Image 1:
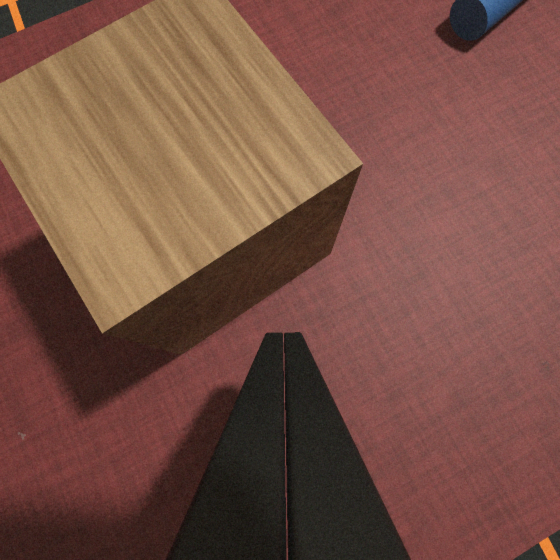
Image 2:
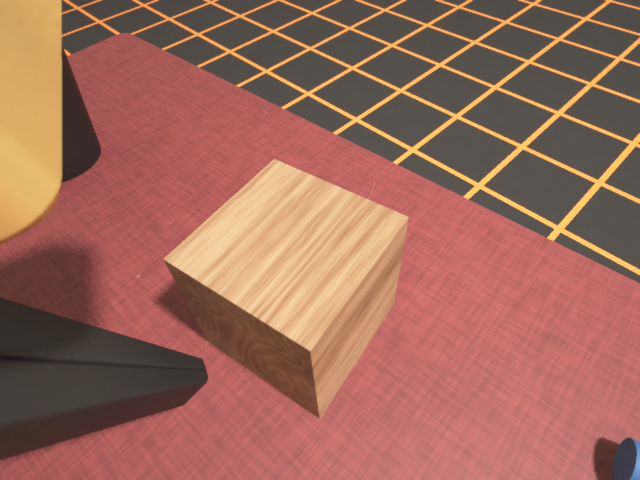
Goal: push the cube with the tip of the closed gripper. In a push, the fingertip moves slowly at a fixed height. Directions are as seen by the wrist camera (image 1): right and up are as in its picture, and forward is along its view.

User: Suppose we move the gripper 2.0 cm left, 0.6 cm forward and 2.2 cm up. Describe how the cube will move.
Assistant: It slides, and turns clockwise by about 10° (seen from above).
